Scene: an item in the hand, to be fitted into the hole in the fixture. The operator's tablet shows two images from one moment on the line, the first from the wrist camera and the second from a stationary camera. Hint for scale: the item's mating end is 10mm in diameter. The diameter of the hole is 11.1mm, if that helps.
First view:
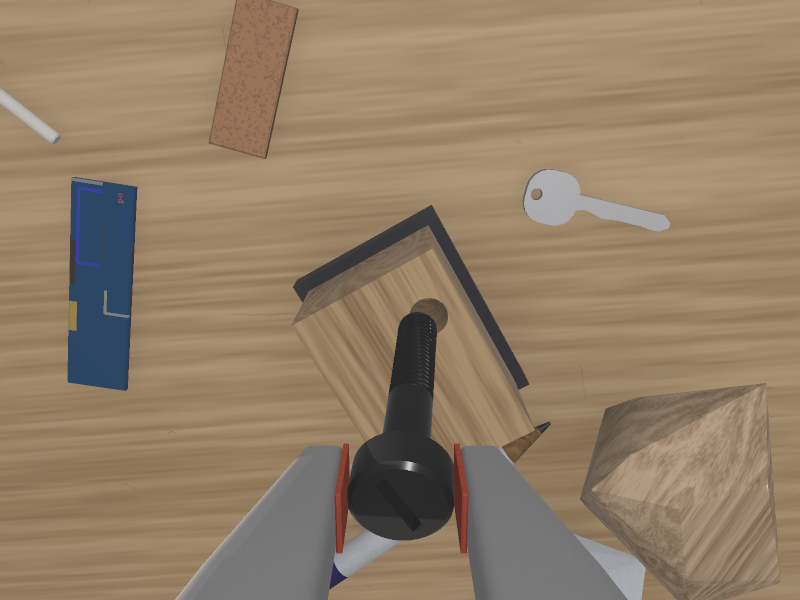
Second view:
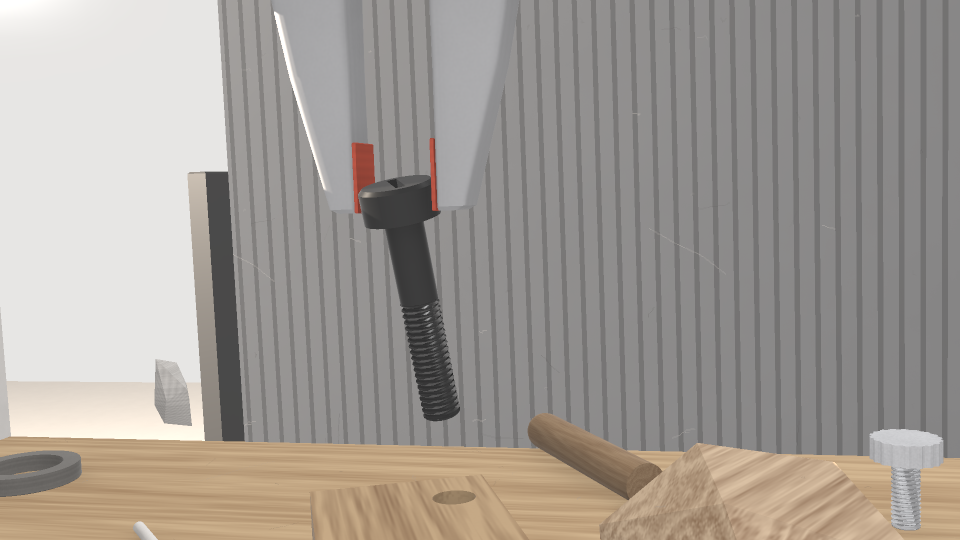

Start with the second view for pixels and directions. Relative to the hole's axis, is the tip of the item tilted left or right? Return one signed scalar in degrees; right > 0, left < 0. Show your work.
Tip at (442, 413)
50 mm back along its center line: (404, 226)
If it were straight, that would be at (433, 219)
The difference has a component of 28.6 px left
At about 4.03 px/mm, that's 28.6 / 4.03 = 7.1 mm
Its rear end leans asin(7.1 / 50) = 8° that way, so its tip points right
=> 8
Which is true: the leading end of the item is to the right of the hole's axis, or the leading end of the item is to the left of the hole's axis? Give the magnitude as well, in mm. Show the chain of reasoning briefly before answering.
Tip at (442, 413), hole at (454, 497)
Gap along the axis ≈ 20.8 mm
Pushed straight in, it lands at (445, 492)
Its miss has a component of 8.3 px left
Scale that way ≈ 3.89 px/mm
Offset = 8.3 / 3.89 = 2.1 mm
=> Left, 2.1 mm
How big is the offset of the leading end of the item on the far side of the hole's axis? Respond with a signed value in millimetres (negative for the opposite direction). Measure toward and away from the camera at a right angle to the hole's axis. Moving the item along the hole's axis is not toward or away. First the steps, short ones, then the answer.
The second view: tip at (442, 413), hole at (454, 497)
The first view: tip at (417, 328), hole at (428, 316)
Let g be the gap along the axis, d the offset away from the second view's camera, and s the offset to the right in the second view
s ≈ -2.1 mm
In the second view it looks 21.1 mm out along the axis: 0.95 g + 0.31 d = 21.1
In the first view it looks 2.5 mm out along the axis: 0.3 g - 0.93 d - 0.21 s = 2.5
Solving: g = 20.7 mm, d = 4.5 mm
=> 4.5
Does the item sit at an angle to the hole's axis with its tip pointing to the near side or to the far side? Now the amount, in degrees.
Far side, 10°
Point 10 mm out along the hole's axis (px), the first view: (430, 327)
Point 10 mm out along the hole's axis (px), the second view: (452, 458)
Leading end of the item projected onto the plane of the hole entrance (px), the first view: (416, 304)
